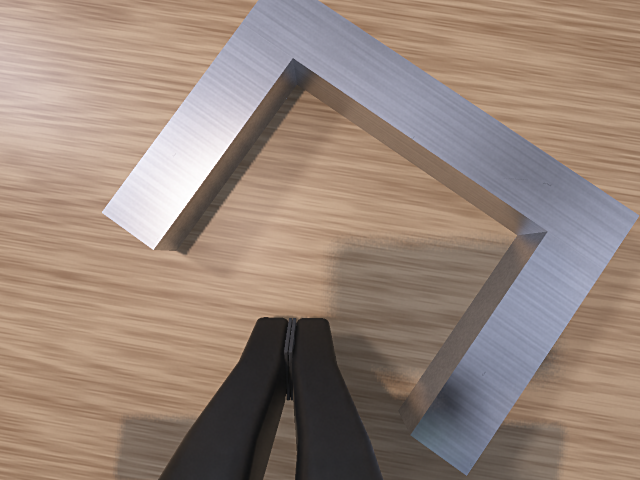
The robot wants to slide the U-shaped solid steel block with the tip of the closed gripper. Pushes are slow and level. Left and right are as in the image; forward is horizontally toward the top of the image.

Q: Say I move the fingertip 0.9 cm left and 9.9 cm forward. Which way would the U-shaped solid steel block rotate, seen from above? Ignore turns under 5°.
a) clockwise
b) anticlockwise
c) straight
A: a
